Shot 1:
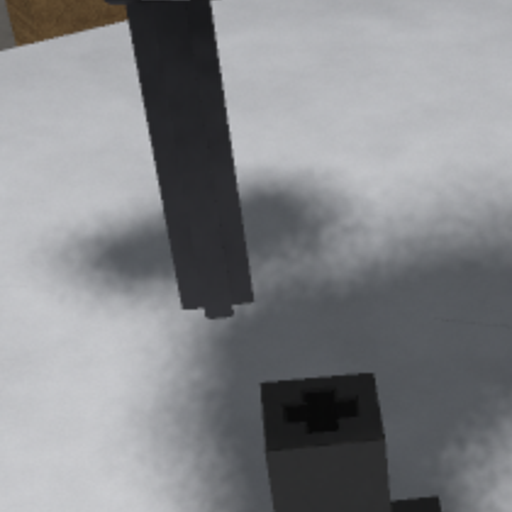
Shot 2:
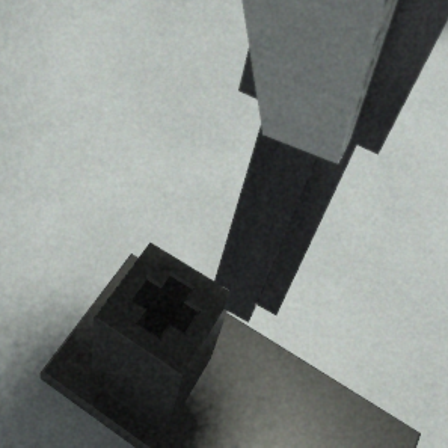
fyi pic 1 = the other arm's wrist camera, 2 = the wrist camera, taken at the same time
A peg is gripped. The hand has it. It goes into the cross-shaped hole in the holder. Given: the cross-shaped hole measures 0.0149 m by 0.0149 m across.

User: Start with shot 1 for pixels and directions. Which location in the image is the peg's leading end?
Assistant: [218, 301]
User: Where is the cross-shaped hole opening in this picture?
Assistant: [321, 409]
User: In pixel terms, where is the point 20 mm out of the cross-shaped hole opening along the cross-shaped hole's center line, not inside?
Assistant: [312, 330]
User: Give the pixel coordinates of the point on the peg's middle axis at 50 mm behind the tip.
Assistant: [176, 54]
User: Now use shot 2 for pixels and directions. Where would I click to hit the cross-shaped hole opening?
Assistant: [165, 304]
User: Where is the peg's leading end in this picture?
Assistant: [249, 289]
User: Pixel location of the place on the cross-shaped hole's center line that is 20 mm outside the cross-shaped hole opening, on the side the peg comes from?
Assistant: [173, 263]
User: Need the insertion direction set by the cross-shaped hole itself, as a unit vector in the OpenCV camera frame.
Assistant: [-0.09, 0.68, 0.73]
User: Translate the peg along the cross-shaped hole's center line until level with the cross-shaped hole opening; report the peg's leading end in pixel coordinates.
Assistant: [228, 345]
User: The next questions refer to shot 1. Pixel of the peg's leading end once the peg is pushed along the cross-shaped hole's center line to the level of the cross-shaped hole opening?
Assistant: [237, 416]
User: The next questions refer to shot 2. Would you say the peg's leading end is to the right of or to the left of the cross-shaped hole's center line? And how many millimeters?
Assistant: right, 17.0 mm
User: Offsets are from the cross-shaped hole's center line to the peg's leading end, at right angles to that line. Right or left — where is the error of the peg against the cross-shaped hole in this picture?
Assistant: Right
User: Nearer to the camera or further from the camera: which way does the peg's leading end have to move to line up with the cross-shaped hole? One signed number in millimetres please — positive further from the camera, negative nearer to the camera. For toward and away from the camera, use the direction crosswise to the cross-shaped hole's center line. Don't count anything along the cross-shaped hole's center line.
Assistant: 4.9
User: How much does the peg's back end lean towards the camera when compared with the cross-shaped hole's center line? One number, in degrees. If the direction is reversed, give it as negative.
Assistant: 0
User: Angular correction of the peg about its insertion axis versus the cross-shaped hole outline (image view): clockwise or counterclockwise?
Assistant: clockwise
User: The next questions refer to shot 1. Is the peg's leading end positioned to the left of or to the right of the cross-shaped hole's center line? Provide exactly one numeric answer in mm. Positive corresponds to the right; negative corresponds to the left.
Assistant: -17.6
